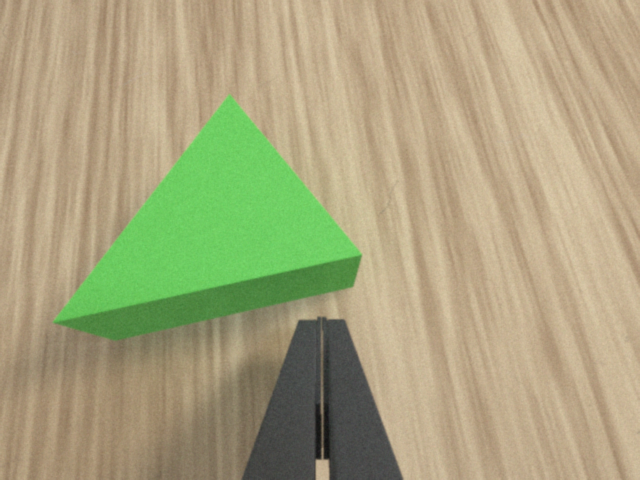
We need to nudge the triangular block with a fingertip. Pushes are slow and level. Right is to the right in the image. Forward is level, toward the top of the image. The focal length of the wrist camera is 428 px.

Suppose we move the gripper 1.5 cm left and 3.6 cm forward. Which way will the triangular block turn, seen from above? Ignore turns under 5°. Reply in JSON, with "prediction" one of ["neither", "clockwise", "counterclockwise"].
{"prediction": "counterclockwise"}

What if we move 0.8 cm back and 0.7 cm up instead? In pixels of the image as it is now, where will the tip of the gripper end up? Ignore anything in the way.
(321, 367)

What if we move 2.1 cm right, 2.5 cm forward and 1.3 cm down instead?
(386, 267)
